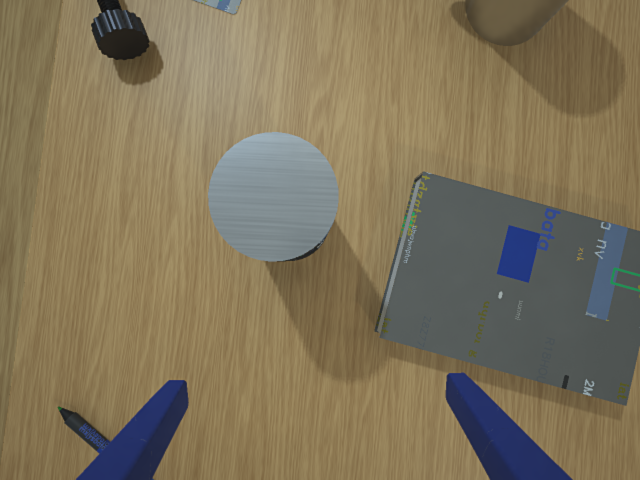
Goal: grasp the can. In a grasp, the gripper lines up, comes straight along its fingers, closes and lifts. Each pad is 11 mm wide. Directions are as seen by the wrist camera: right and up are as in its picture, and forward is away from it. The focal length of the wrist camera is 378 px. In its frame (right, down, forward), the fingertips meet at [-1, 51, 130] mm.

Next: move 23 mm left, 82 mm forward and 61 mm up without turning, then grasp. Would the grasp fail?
No.

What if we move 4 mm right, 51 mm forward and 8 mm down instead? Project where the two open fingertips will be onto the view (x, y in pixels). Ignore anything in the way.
[234, 366] and [419, 361]

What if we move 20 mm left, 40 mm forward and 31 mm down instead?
[175, 424] and [372, 419]

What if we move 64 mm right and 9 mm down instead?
[373, 418] and [630, 411]

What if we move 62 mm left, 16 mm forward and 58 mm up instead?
[41, 226] and [272, 222]

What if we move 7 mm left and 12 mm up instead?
[168, 356] and [426, 350]

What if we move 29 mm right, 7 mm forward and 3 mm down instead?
[273, 392] and [517, 386]

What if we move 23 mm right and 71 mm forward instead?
[277, 338] and [444, 334]
